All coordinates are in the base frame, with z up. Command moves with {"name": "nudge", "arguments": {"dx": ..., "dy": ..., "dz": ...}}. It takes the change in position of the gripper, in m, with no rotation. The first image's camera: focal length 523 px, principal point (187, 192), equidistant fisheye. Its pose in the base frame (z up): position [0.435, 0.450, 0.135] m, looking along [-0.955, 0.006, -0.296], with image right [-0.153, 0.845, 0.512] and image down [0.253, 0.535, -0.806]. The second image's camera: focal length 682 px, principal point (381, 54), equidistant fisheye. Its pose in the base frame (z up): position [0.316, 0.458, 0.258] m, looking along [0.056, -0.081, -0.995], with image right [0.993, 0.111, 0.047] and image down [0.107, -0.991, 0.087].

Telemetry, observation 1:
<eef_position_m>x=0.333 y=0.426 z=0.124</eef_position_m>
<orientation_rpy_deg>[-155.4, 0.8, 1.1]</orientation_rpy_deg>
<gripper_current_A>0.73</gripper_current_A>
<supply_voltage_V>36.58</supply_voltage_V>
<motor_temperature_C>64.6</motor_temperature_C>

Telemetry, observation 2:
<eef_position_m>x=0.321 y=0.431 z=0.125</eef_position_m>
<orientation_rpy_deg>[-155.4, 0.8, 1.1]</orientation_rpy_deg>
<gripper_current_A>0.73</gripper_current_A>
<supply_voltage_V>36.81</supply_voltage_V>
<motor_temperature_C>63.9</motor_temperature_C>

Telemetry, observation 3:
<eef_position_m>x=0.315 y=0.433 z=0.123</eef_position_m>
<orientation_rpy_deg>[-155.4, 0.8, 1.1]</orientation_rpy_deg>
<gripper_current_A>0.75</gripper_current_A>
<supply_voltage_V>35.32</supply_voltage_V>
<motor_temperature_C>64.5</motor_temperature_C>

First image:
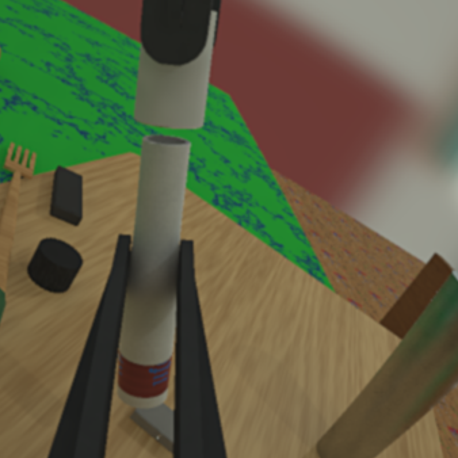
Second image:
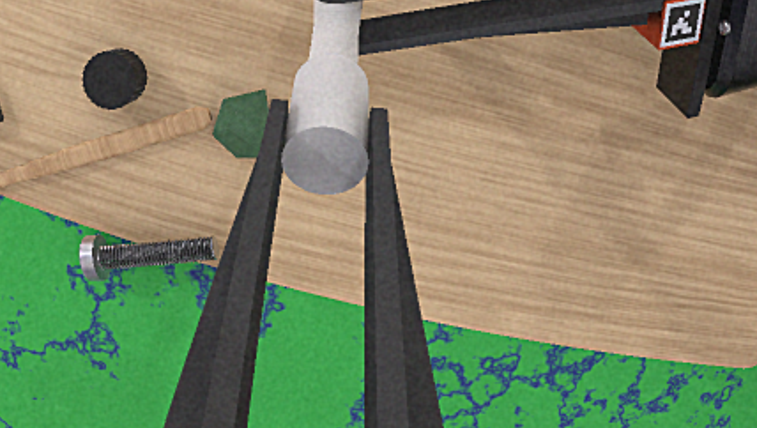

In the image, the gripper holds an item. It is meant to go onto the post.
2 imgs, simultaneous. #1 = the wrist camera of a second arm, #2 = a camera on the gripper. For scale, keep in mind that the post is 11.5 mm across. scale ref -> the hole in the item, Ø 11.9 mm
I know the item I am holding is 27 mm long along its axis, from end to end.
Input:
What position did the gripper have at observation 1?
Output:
x=0.333 y=0.426 z=0.124
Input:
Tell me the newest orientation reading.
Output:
[-155.4, 0.8, 1.1]
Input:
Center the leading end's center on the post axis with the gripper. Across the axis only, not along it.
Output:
{"name": "nudge", "arguments": {"dx": 0.000, "dy": 0.000, "dz": 0.000}}
